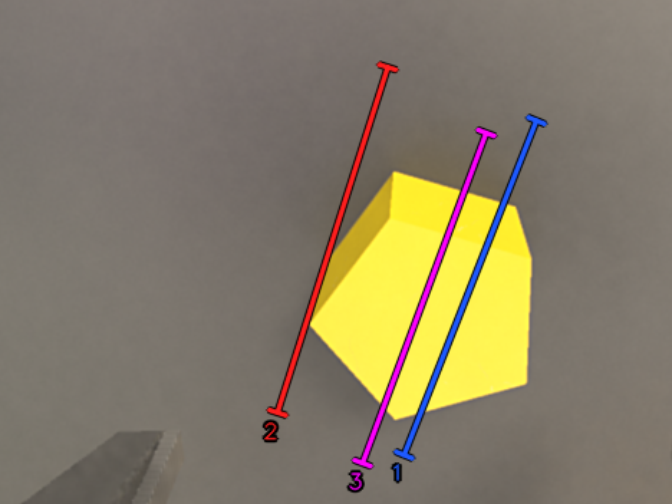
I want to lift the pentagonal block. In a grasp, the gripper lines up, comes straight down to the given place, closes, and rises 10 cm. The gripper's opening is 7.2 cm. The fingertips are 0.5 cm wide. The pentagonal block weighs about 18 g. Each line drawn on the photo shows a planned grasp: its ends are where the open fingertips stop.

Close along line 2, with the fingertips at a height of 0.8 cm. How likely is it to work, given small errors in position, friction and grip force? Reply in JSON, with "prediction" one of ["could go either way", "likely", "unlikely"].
{"prediction": "unlikely"}
